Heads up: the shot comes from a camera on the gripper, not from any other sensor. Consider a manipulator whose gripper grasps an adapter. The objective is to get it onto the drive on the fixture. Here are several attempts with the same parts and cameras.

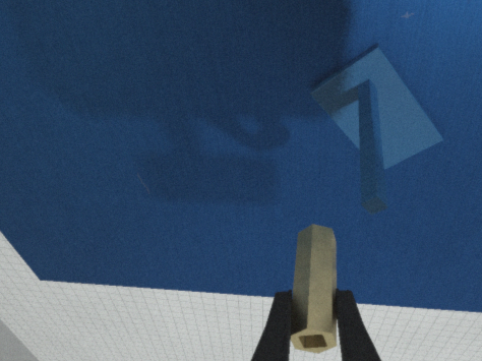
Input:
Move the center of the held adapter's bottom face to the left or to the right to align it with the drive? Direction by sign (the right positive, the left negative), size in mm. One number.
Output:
18.5
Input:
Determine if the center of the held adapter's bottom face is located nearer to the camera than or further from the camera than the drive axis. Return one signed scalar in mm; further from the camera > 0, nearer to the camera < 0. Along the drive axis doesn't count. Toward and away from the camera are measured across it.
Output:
13.4
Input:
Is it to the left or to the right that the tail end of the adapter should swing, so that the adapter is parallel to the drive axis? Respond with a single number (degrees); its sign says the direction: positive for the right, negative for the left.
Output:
-2
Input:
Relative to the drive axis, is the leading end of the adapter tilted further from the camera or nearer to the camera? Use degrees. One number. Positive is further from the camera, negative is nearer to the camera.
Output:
3

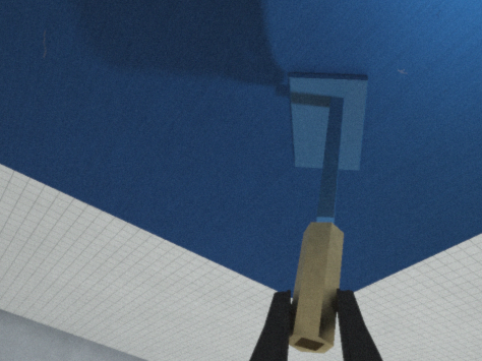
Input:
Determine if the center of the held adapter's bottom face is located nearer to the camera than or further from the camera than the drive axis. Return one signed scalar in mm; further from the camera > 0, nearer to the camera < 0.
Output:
-8.2
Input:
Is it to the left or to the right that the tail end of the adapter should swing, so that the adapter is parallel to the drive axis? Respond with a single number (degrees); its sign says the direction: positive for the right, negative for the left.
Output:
1
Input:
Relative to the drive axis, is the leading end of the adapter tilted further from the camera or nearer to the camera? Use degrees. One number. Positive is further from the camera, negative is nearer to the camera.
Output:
0

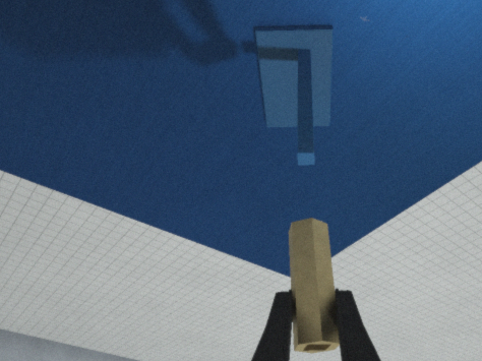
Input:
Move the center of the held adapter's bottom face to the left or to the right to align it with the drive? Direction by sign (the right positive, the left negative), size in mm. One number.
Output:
-0.2
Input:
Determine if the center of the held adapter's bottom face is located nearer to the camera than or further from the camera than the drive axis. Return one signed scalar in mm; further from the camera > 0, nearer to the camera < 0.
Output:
1.2
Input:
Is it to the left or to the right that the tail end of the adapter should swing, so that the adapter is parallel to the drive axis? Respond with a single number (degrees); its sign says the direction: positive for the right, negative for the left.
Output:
-3
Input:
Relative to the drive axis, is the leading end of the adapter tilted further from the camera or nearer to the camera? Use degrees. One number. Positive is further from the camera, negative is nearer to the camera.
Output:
-6

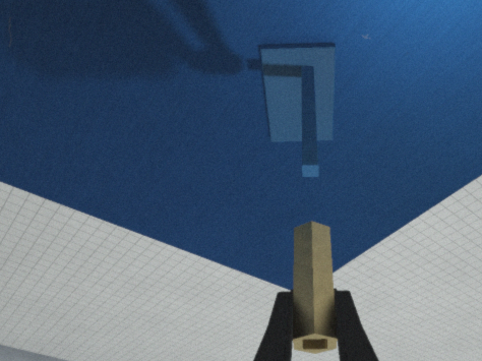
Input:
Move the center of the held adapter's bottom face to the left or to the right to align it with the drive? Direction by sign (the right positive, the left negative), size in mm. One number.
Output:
0.0
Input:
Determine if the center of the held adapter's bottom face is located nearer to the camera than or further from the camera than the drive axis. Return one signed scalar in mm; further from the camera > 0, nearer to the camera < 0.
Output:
0.0
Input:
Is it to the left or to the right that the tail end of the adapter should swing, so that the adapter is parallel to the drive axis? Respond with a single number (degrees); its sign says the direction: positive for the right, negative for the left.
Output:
0
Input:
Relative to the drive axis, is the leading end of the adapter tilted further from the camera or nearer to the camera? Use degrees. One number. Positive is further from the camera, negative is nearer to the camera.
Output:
0

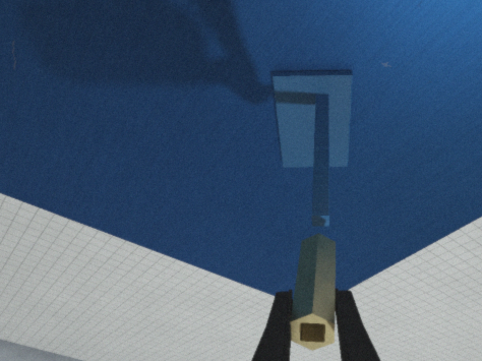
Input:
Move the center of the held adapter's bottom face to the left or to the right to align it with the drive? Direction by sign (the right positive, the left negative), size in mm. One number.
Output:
0.6
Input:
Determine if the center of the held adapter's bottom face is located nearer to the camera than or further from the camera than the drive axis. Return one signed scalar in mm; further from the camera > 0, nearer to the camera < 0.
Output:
3.0
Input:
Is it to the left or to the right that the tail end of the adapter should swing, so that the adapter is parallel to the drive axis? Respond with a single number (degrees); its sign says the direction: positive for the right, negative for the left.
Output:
2
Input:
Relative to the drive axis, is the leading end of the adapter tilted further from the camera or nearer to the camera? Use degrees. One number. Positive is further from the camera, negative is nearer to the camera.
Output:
21
